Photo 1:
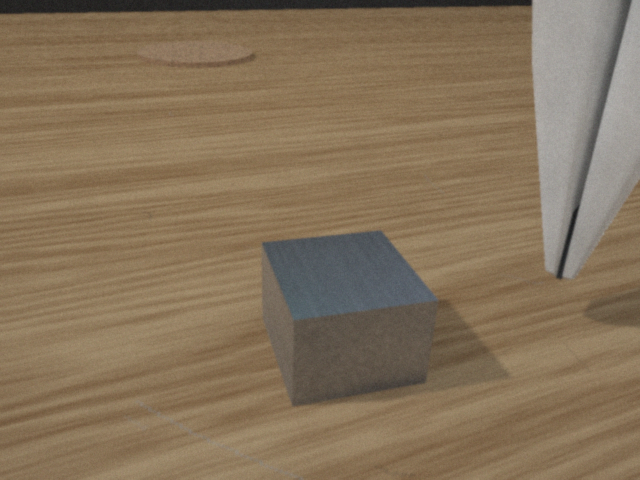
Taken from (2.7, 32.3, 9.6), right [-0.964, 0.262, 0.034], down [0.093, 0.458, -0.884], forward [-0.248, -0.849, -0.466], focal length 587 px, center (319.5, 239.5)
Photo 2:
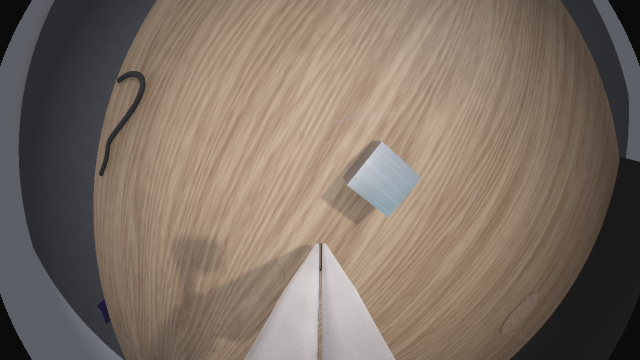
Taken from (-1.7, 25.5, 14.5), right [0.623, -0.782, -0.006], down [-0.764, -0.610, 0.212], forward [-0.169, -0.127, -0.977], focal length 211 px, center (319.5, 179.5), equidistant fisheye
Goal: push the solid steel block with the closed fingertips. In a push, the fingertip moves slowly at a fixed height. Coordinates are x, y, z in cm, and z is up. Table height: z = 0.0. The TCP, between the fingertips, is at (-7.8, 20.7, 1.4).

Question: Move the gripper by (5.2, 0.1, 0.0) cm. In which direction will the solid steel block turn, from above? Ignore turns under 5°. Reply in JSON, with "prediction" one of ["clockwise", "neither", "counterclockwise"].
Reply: {"prediction": "neither"}
